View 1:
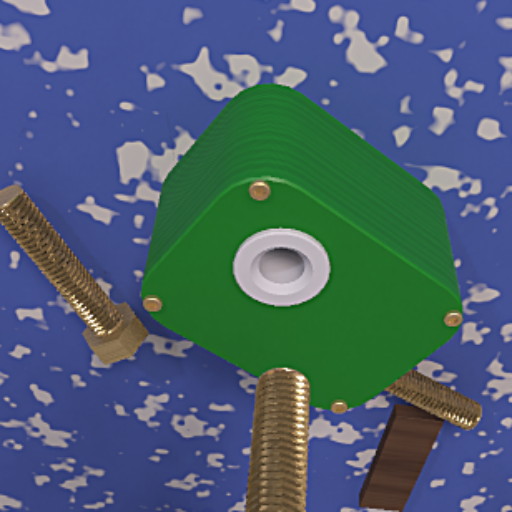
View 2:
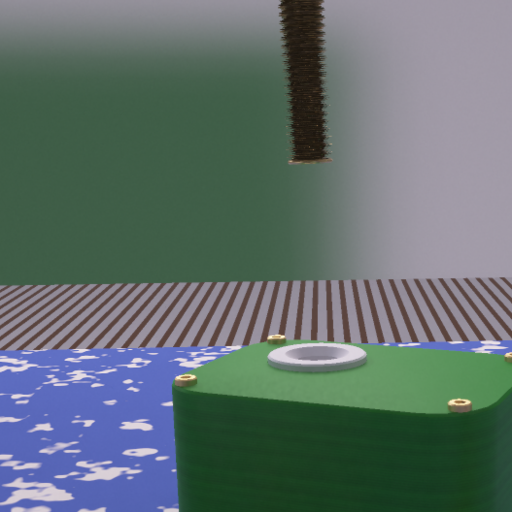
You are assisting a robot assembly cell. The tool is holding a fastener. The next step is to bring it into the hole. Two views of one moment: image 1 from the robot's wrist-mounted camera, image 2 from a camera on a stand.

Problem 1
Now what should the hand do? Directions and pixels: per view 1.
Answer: Shift the fastener 1.0 mm to the left and 6.6 mm away from the viewer. Then slide it straight in.
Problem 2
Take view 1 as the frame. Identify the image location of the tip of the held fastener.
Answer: x=283, y=385
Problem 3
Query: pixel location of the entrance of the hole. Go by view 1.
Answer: x=281, y=271
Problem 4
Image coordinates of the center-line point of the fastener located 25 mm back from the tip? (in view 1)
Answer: x=276, y=495
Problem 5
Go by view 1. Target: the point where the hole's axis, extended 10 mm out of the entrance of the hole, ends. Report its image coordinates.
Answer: x=280, y=301
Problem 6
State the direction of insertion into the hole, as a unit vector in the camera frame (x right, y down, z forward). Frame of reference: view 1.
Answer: [0.00, -0.70, 0.72]
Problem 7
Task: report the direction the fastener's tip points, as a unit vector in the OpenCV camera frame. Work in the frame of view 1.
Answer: [0.03, -0.68, 0.73]
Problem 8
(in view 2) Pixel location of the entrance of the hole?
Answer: x=317, y=353
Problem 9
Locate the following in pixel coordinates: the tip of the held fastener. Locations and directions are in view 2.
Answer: x=310, y=163
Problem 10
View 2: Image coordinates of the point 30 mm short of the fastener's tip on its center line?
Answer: x=301, y=16
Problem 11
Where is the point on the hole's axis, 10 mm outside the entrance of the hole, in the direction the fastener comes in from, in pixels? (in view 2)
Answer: x=316, y=307
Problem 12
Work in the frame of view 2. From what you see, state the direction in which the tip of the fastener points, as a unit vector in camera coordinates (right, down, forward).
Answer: [0.04, 0.97, 0.23]
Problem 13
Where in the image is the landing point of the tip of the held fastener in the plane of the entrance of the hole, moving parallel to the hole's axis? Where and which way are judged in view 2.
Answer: x=314, y=346
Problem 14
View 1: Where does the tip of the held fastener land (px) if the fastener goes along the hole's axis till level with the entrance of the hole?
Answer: x=286, y=248
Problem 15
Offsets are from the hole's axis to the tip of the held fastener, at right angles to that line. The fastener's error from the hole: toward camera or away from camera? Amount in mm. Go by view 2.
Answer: Away from camera, 6.7 mm.
